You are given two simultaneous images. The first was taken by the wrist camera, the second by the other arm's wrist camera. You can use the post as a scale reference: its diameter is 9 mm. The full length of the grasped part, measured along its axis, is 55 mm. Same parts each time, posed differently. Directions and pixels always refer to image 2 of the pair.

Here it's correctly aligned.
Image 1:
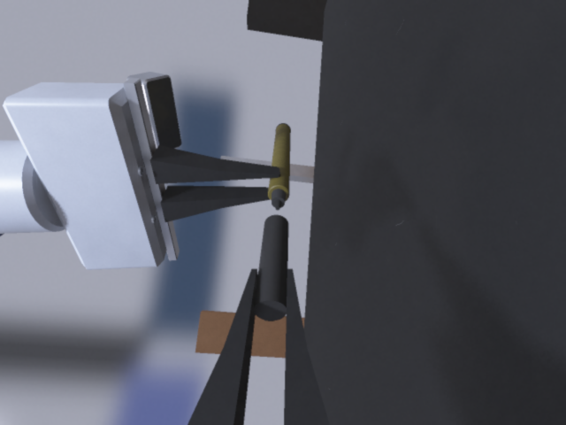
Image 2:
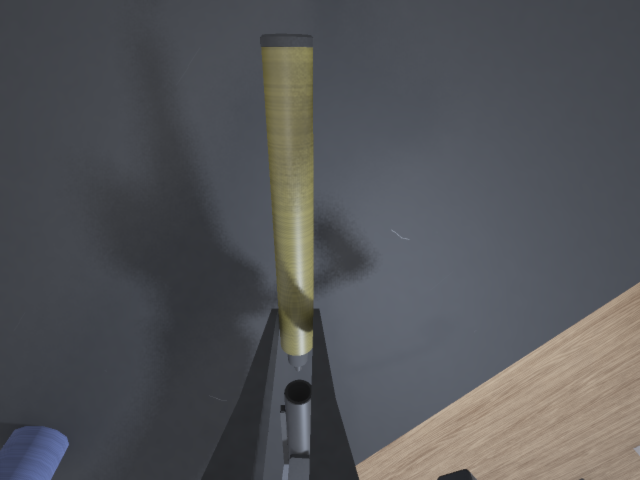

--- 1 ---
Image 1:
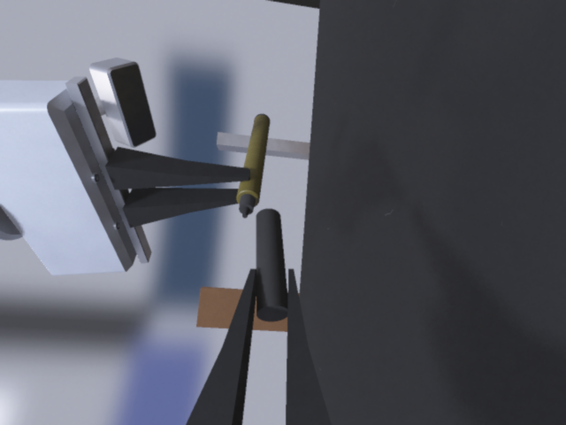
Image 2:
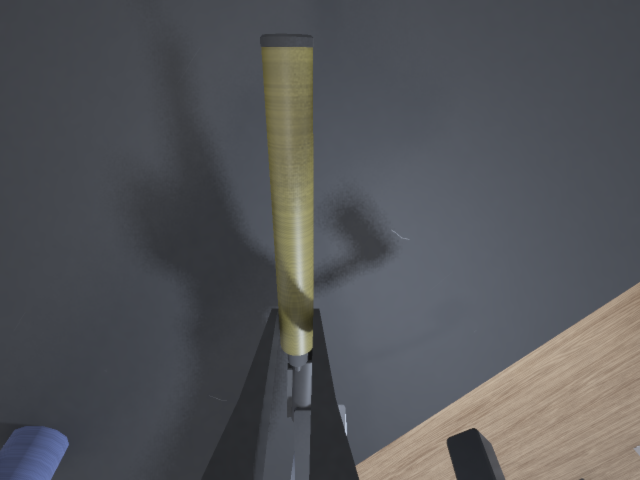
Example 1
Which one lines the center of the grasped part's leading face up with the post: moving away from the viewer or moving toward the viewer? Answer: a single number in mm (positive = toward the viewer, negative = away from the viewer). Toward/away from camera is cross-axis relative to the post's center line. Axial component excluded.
12.7
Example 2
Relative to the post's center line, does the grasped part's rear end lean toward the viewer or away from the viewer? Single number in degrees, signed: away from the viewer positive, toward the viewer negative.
6
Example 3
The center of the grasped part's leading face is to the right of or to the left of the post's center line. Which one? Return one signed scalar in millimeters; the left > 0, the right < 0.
-4.0
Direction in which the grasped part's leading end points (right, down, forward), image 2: [0.06, -0.83, -0.56]

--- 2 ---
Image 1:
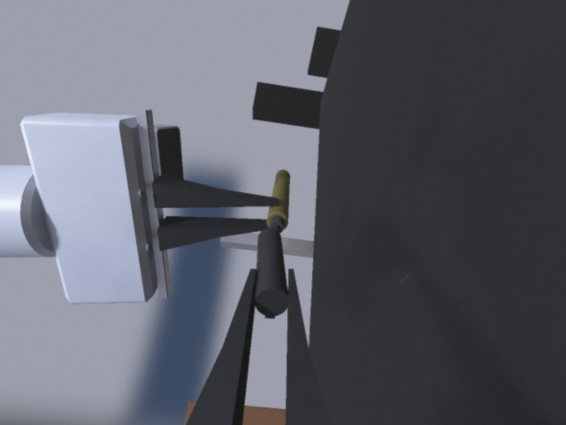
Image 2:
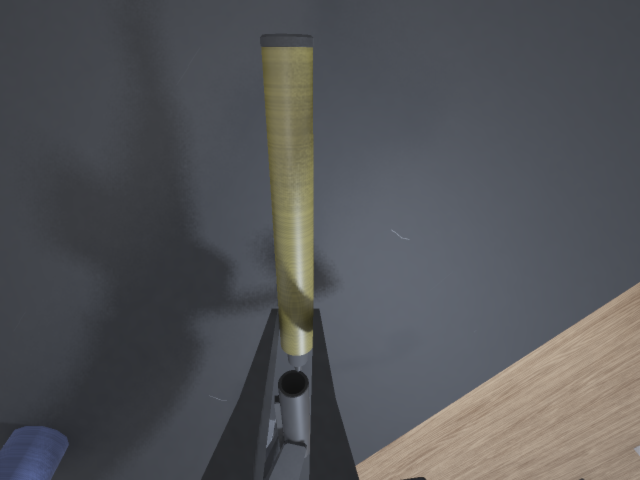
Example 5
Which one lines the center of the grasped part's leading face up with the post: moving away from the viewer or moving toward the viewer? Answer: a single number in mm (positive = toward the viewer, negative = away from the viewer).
-3.1
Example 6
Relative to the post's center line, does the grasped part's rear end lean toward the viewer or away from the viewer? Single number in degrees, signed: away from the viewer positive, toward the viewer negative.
5
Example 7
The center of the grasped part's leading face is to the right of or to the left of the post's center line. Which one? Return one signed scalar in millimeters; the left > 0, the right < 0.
2.3
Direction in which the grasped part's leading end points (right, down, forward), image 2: [0.00, -0.83, -0.55]

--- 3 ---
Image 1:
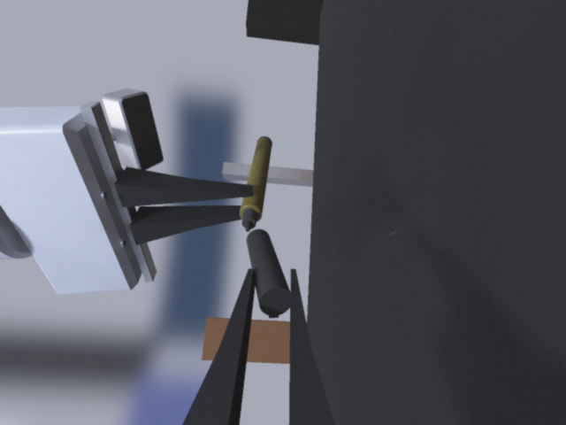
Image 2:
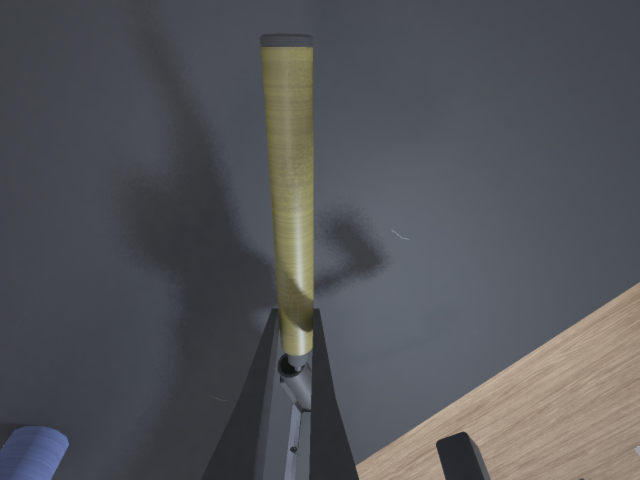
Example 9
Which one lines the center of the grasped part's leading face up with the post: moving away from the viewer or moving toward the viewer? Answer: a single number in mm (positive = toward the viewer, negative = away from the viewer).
6.4
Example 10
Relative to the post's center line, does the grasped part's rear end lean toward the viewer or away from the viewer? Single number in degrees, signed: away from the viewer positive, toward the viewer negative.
12
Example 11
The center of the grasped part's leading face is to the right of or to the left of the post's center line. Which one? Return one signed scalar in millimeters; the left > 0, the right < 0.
3.0
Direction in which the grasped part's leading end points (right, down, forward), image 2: [-0.23, -0.72, -0.65]
